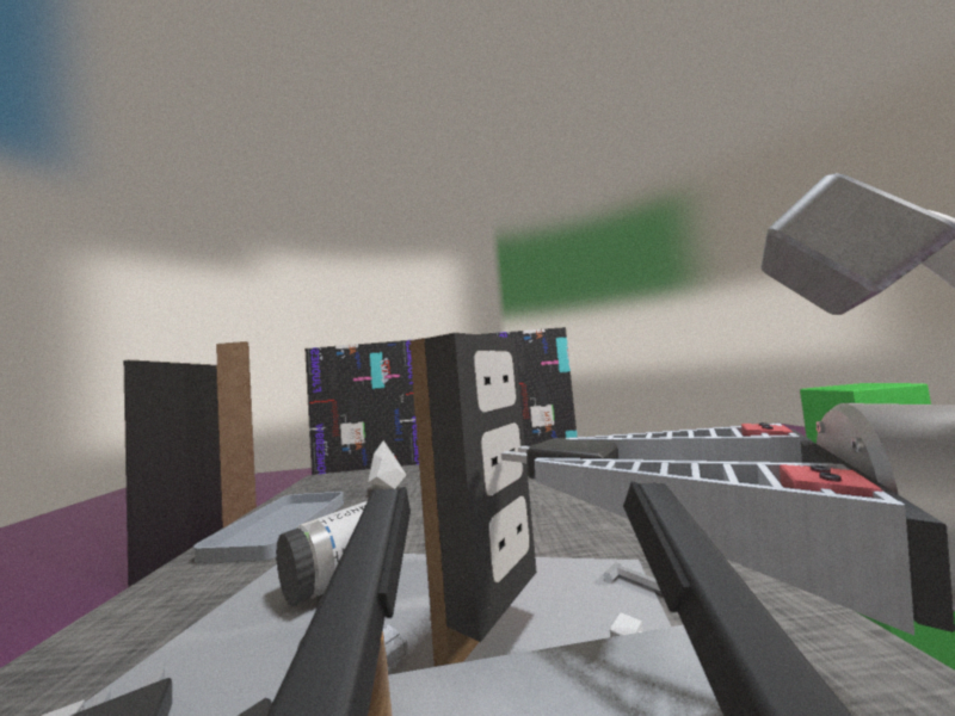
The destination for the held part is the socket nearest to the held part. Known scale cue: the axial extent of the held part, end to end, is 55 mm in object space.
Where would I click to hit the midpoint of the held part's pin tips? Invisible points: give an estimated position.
(511, 452)

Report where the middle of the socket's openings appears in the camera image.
(503, 456)

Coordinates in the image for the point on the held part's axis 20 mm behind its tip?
(544, 456)

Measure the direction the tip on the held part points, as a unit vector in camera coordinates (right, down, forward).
[-0.85, 0.05, 0.53]

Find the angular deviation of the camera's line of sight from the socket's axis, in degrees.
59

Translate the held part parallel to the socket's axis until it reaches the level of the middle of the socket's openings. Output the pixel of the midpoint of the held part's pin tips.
(496, 451)

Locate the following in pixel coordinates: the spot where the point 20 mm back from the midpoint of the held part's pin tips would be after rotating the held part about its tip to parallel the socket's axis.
(543, 454)

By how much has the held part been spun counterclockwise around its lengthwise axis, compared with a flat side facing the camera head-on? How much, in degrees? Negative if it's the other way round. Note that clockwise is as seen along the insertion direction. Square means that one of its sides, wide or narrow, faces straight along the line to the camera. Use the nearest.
11

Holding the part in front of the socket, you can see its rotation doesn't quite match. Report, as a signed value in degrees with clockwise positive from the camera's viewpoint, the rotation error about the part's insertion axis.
+5 degrees

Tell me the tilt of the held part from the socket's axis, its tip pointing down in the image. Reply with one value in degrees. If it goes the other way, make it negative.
-2

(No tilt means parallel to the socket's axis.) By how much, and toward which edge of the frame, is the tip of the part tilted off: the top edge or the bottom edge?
2° toward the top edge

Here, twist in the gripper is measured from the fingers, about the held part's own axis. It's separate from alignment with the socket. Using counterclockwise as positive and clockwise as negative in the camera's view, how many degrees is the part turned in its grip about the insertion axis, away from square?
-5°

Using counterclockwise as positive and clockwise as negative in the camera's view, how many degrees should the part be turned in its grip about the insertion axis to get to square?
+5°

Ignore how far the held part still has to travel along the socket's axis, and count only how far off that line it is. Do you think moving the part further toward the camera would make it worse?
Yes

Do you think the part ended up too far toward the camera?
Yes
